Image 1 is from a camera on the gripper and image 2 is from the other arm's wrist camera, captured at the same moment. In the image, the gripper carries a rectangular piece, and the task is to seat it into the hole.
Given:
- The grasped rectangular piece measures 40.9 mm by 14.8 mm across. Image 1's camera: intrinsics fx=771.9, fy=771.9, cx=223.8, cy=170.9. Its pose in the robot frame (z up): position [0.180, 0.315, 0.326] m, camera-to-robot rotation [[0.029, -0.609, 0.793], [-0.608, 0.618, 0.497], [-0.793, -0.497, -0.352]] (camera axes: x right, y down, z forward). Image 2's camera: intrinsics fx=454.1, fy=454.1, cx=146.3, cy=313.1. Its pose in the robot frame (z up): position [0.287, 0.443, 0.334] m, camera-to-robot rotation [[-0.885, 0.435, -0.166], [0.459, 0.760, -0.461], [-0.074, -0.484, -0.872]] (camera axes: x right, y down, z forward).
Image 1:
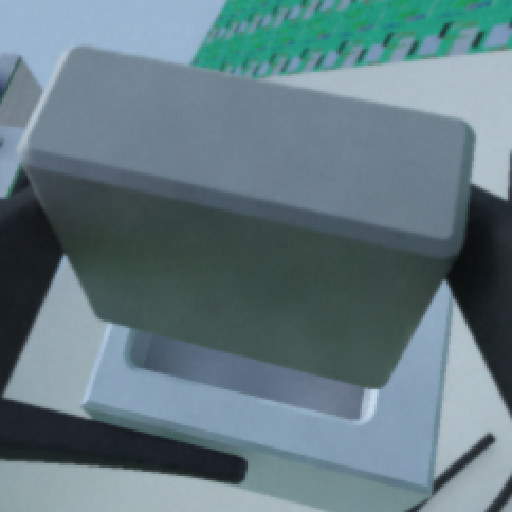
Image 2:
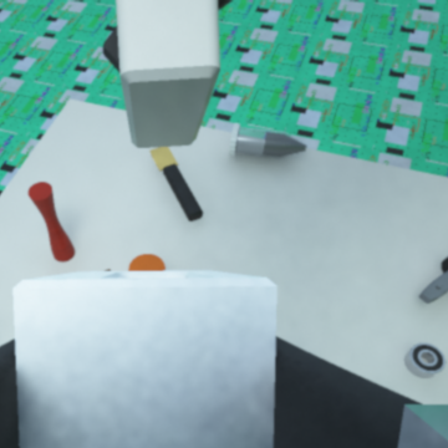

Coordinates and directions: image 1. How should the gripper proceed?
Tilt the rectangular piece's rear end 2° towards the camera, pivoting on its leading end. Shift the rectangular piece 0.8 mm right and 2.3 mm away from the camera. Then slide it straight in.
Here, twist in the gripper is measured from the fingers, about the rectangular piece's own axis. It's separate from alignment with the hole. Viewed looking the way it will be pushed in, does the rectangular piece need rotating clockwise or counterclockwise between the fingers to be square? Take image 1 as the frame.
counterclockwise
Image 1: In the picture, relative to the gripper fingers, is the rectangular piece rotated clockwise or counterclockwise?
It's rotated clockwise.
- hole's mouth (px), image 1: (253, 347)
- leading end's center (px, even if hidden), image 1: (246, 306)
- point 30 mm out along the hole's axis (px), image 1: (251, 287)
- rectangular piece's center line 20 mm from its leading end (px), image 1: (246, 243)
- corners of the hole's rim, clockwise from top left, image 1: (151, 280), (381, 331), (366, 422), (125, 363)
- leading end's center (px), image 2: (166, 120)
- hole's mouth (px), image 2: (154, 274)
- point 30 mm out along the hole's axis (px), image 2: (153, 114)
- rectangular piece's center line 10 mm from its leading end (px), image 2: (164, 64)
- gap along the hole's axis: 28.7 mm
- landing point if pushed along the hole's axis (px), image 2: (167, 274)
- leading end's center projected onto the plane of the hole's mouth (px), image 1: (249, 360)
